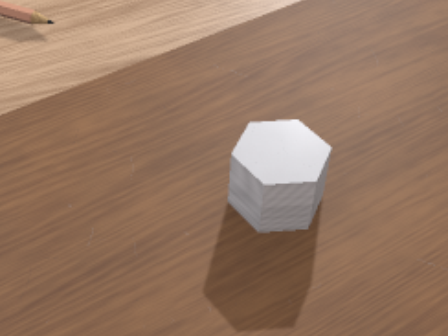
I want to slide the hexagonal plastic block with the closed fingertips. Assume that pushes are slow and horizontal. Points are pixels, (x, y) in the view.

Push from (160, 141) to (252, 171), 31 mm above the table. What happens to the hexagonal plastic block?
It slides, and turns counterclockwise by about 25° (seen from above).
